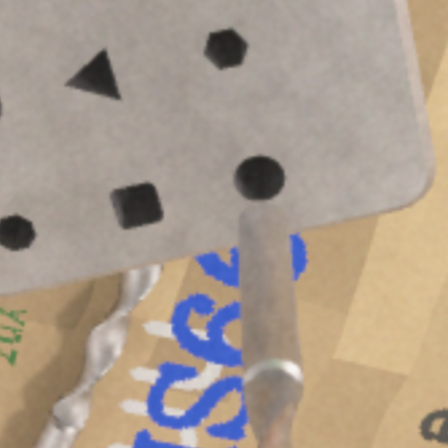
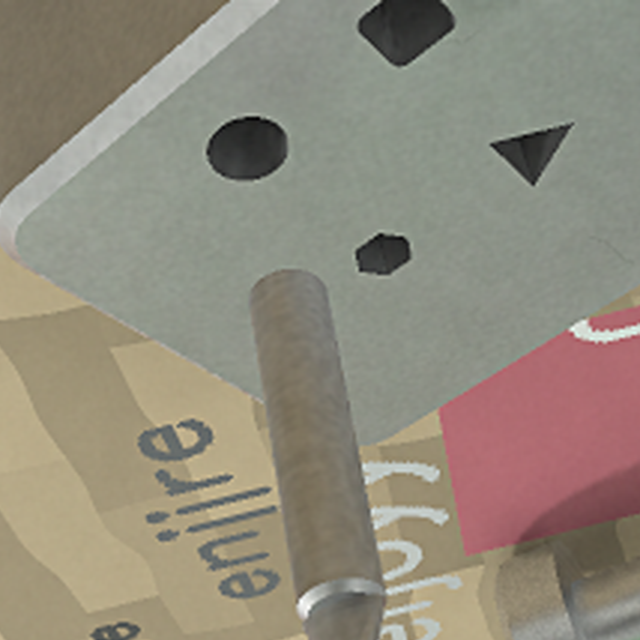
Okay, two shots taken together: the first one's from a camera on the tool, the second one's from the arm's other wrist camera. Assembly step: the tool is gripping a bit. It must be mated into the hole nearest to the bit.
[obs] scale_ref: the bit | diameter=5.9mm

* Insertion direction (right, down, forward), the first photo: [-0.10, -0.48, 0.87]
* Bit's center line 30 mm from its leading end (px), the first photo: [274, 400]
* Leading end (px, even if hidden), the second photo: [287, 293]

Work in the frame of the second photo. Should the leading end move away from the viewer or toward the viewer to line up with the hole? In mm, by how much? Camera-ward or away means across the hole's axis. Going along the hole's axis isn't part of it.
Toward, 1.2 mm

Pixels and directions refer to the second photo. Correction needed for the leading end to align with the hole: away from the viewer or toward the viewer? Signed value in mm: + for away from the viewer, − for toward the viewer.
-1.2

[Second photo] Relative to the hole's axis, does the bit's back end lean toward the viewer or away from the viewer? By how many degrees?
Toward, 5°
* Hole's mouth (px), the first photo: [259, 178]
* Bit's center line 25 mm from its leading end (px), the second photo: [336, 573]
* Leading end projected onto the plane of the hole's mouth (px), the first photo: [258, 168]
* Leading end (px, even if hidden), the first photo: [262, 221]
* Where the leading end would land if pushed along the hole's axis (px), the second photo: [258, 160]
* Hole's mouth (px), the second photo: [248, 149]

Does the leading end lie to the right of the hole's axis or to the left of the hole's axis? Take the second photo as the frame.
Right

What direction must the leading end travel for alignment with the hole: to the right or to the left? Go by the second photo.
Left
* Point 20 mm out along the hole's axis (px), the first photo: [266, 262]
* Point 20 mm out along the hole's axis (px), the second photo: [292, 359]

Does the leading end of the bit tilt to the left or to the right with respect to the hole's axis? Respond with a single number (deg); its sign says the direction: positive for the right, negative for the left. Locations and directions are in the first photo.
1

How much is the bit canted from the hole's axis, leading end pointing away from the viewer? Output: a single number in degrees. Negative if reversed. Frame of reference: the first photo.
-5

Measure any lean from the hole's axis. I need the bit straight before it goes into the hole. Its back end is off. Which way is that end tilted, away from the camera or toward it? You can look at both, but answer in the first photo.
Away from the camera.
